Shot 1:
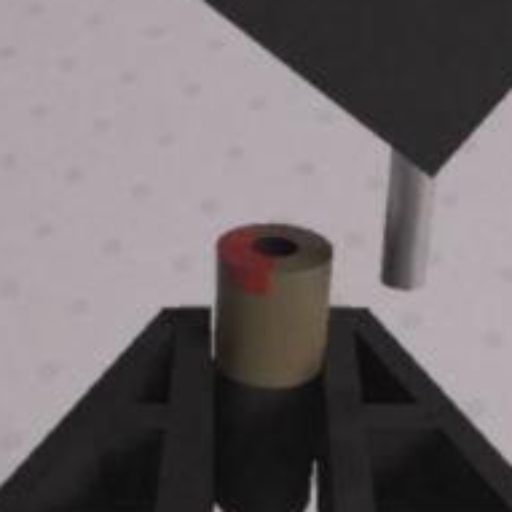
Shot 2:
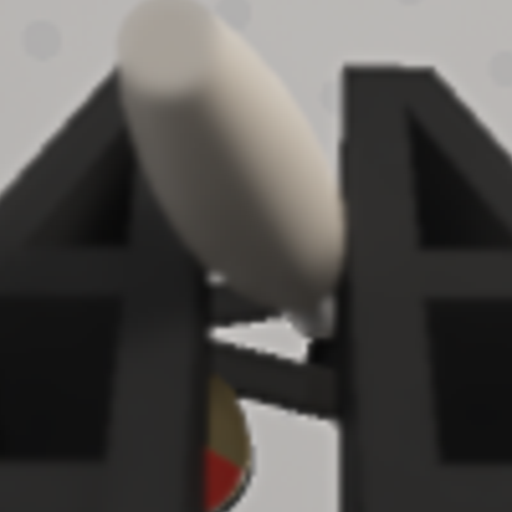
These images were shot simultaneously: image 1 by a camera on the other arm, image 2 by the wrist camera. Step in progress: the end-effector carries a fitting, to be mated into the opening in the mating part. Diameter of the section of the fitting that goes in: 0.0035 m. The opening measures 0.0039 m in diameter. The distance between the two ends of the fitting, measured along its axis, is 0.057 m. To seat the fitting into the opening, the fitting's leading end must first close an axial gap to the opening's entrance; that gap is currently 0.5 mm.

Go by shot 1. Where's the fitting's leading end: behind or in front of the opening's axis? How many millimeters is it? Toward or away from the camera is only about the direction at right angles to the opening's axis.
In front, 5.4 mm

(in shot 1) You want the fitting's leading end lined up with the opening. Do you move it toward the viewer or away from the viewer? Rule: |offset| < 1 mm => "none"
Away

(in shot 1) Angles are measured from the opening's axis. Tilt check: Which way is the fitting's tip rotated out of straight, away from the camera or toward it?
The tip is rotated 5° toward the camera.

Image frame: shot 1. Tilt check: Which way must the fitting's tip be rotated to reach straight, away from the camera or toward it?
The tip must be rotated 5° away from the camera.
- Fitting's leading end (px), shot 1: (402, 282)
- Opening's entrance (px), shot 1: (275, 246)
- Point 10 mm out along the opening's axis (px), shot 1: (281, 122)
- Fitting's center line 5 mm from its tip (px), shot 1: (409, 216)
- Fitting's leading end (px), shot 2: (315, 309)
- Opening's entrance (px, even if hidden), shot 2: (167, 440)
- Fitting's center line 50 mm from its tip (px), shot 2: (202, 106)
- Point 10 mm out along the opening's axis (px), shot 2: (156, 429)
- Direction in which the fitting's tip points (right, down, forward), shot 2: [0.09, 0.16, 0.98]
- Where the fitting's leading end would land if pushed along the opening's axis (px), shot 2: (315, 310)
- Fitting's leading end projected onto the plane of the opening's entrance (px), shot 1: (401, 288)

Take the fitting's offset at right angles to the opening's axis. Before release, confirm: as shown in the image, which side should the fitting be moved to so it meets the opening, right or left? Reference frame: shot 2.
Left
